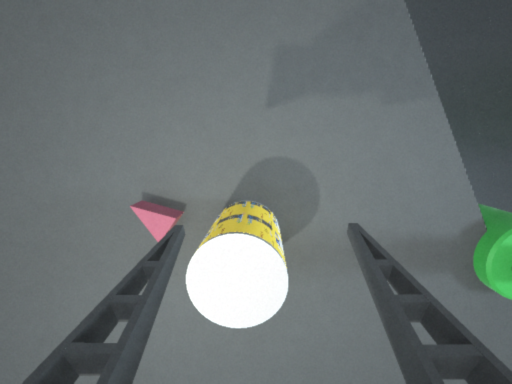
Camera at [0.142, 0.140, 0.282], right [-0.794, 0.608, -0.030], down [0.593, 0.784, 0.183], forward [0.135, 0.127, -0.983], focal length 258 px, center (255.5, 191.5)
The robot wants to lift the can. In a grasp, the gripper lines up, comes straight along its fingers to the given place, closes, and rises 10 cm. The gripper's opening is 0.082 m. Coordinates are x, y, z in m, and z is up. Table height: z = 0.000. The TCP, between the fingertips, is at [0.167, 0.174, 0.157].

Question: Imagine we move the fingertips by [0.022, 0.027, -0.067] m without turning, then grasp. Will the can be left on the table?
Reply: Yes.
